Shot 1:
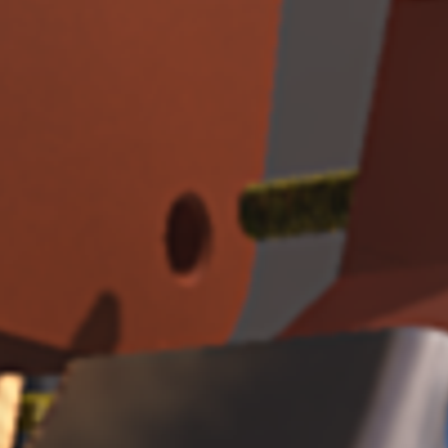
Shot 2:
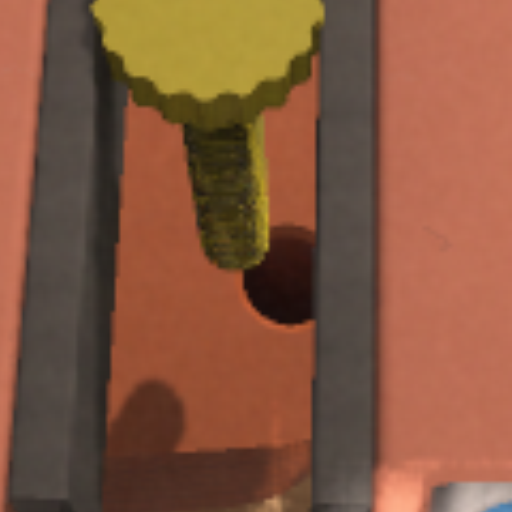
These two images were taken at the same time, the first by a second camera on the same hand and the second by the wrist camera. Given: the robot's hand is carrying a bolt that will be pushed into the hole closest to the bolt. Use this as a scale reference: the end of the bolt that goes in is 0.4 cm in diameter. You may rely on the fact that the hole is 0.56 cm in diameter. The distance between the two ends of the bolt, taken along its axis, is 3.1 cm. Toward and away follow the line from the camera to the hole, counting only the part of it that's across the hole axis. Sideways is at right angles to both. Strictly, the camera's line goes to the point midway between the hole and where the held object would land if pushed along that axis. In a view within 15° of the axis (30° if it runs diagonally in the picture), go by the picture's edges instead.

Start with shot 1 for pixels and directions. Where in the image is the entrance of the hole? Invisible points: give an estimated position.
(189, 238)
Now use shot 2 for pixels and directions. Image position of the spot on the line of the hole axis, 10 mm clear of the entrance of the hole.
(321, 227)
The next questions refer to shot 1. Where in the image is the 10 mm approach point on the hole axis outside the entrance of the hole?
(322, 234)
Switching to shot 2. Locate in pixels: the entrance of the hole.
(290, 277)
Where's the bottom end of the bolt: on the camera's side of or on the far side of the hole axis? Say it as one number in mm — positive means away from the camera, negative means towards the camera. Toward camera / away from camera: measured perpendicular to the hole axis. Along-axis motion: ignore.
-2
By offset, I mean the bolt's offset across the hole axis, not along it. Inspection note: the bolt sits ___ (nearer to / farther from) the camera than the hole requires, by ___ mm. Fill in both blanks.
Nearer to, 2 mm
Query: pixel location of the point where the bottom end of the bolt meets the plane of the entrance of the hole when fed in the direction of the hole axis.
(218, 274)
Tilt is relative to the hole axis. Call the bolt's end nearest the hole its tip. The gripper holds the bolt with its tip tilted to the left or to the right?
The tip is tilted to the right.
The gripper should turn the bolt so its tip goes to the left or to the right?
So the tip goes to the left.
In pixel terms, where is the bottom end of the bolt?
(234, 240)
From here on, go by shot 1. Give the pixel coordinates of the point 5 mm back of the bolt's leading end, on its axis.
(316, 204)
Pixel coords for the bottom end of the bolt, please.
(252, 213)
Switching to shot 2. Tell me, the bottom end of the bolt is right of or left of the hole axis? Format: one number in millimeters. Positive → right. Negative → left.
-4
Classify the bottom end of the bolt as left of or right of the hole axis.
Left
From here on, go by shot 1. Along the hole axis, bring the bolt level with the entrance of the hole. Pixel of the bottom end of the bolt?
(158, 216)
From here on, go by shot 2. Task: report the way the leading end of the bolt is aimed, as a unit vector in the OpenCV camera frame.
[0.00, 0.41, 0.91]
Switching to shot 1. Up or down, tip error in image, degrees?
Down 5°
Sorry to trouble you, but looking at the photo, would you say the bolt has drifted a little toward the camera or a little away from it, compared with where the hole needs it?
toward
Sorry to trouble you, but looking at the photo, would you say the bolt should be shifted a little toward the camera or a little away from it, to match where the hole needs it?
away
